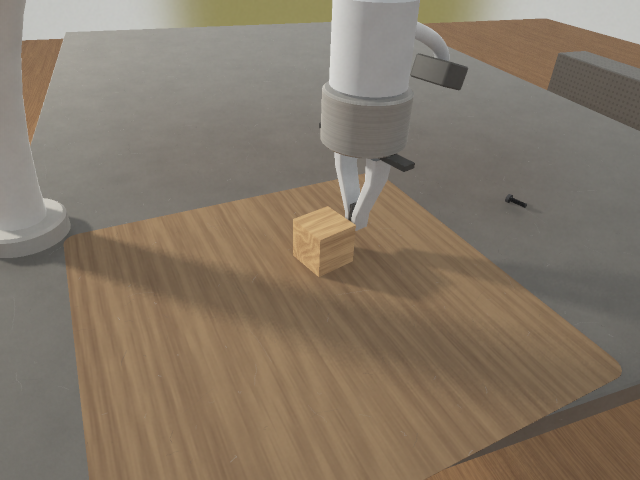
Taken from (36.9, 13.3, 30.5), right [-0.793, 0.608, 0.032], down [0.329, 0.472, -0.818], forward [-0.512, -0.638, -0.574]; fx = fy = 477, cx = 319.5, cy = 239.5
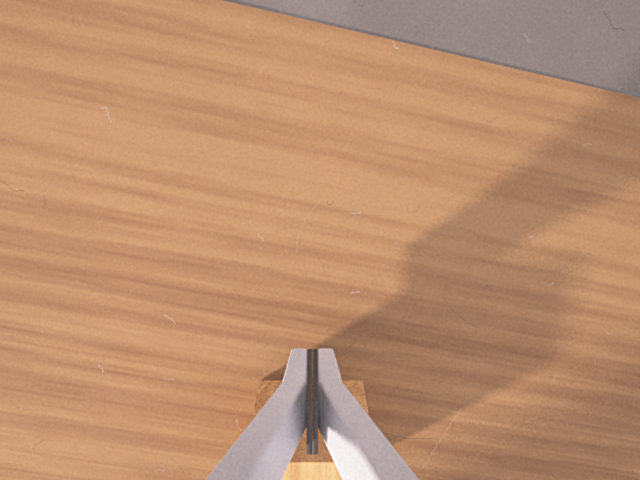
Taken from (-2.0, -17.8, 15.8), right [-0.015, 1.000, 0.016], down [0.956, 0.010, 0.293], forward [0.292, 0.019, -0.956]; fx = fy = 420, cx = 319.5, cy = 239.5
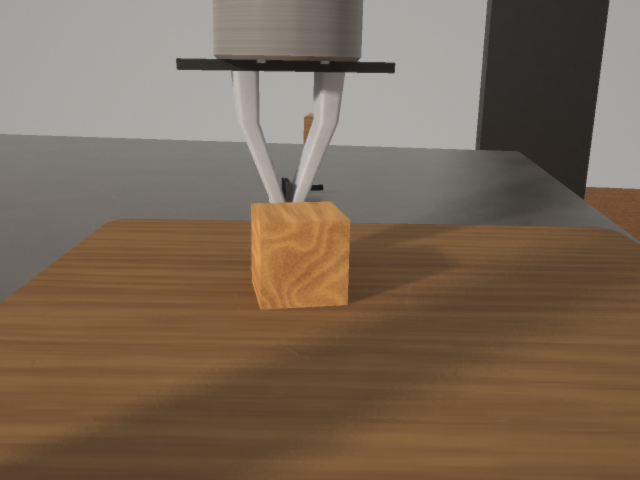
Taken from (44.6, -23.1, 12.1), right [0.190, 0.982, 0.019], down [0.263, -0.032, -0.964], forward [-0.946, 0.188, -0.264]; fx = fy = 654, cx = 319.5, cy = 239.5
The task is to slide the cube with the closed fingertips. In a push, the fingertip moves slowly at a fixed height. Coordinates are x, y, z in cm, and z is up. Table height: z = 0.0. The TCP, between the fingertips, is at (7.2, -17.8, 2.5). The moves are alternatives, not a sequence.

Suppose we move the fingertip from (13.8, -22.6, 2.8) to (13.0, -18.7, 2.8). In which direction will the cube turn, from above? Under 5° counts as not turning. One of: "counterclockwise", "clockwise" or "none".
counterclockwise

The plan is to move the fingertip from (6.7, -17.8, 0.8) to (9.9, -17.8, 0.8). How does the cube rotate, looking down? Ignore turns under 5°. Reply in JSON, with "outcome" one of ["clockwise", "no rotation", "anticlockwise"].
{"outcome": "no rotation"}

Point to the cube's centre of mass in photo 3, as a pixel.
(297, 252)

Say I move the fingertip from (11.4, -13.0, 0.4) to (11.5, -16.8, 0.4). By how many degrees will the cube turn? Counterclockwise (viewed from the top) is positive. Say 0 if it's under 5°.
0

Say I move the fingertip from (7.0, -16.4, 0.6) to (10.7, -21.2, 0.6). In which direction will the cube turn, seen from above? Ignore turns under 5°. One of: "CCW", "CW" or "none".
CCW

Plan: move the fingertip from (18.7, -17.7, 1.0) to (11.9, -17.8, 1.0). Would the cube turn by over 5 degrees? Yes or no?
No

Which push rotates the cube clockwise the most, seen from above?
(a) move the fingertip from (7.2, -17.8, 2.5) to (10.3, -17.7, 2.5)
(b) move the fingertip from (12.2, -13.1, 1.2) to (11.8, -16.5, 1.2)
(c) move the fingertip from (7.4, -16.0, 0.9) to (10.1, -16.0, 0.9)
(c)

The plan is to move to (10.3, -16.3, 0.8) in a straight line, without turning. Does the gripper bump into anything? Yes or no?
Yes

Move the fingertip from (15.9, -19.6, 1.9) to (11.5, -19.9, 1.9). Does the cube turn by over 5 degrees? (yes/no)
yes

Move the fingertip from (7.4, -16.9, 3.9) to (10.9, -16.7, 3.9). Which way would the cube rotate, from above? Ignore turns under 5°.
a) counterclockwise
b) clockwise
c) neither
b

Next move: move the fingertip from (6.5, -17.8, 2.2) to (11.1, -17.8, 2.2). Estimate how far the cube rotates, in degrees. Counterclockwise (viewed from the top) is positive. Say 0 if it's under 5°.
0

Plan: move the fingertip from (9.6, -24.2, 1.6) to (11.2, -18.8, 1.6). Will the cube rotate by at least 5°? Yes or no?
No

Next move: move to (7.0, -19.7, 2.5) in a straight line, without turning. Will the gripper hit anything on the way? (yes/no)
no
